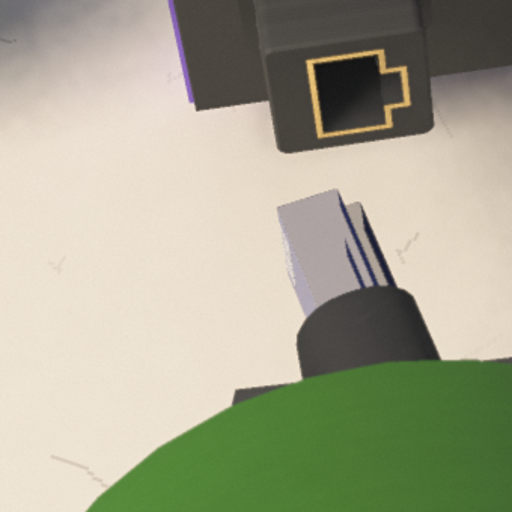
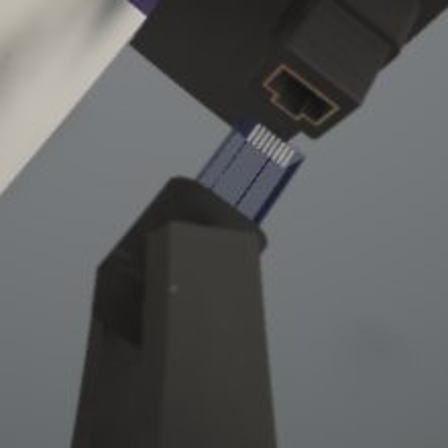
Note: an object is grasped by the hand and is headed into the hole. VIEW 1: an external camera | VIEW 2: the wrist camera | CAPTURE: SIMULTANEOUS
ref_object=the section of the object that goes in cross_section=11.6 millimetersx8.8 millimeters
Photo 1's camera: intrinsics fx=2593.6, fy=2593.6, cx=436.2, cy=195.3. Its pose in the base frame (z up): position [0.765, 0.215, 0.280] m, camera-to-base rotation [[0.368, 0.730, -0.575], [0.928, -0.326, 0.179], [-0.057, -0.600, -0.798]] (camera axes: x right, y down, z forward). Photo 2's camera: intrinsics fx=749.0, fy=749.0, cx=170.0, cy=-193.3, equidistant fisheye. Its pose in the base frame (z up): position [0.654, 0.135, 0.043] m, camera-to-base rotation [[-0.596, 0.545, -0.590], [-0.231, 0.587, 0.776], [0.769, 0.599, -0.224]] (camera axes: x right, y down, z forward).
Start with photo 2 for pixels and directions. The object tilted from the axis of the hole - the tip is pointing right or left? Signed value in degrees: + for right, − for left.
+2

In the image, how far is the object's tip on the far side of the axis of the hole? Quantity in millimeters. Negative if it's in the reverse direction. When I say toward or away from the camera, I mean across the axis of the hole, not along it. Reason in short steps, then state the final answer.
Photo 2: tip at (270, 139), hole at (300, 96)
Photo 1: tip at (311, 230), hole at (350, 94)
Let g be the gap along the axis, d the offset away from photo 2's camera, and s the offset to the right in photo 2
s ≈ -0.2 mm
In photo 2 it looks 8.6 mm out along the axis: 0.78 g + 0.63 d = 8.6
In photo 1 it looks -6.2 mm across the axis (right is positive): 0.98 d - 0.18 s = -6.2
Solving: g = 16.2 mm, d = -6.4 mm
Answer: -6.4

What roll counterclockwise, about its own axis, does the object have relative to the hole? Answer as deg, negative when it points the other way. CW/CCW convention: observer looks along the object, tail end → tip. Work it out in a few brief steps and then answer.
Across its tip, its midline runs from (243, 118) to (298, 160)
Matched to the hole, that would run from (243, 118) to (298, 160)
So it's rolled about 0°
Answer: 0

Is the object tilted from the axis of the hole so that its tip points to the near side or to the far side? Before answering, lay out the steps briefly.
If it were straight, the object would be seen about 55° from end-on
It's seen about 67° from end-on
Its tail end leans 67 - 55 = 12° to the far side, so its tip points to the near side
Answer: Near side
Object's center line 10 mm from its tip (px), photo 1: (342, 302)
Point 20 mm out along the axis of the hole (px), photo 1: (373, 242)
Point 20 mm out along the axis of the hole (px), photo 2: (249, 173)
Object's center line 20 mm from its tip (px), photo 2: (201, 235)
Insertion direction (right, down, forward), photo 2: [0.53, -0.39, 0.75]
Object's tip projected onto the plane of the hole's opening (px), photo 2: (311, 76)
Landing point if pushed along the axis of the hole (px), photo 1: (294, 110)
